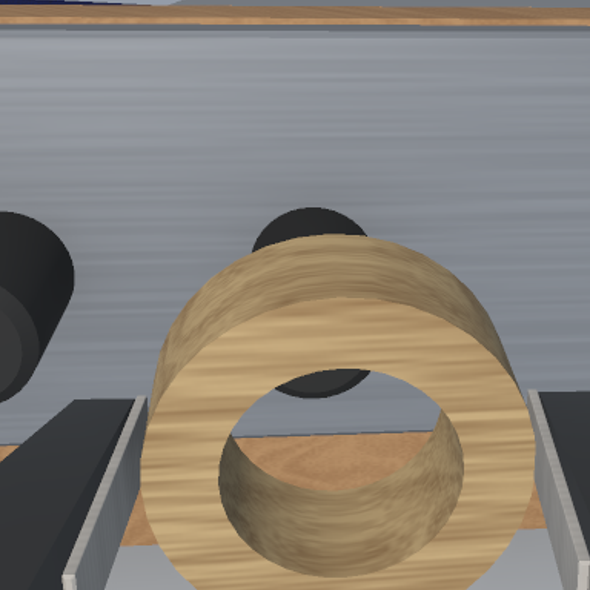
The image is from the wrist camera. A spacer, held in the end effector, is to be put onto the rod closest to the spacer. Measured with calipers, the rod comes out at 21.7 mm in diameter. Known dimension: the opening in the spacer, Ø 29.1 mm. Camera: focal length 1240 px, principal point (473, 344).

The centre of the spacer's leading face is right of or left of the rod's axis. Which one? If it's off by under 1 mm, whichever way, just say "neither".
right

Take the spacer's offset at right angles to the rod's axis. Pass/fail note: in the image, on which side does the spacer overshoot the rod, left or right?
Right

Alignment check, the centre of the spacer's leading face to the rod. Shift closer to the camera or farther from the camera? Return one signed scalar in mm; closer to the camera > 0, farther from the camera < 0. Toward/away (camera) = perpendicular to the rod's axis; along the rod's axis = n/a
-1.1

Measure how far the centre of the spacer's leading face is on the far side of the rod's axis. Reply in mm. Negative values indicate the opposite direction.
-1.1

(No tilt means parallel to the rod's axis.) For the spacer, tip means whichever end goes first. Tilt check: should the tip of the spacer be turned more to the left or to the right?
right

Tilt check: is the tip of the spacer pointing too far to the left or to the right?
left

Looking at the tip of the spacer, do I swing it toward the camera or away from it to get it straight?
Away

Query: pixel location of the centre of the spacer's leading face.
(334, 397)

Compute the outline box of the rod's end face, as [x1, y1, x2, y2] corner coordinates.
[252, 284, 371, 392]

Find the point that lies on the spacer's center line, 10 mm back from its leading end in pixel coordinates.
(338, 435)

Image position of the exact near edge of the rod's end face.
(312, 284)

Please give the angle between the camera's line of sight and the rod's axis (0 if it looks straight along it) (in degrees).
23

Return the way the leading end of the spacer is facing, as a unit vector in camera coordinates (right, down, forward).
[-0.15, -0.44, 0.89]

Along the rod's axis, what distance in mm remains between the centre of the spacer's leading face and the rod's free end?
22.2 mm

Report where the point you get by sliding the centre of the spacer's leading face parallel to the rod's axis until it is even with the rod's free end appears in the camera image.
(332, 332)

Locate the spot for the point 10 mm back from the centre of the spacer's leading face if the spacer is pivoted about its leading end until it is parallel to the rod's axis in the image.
(335, 432)
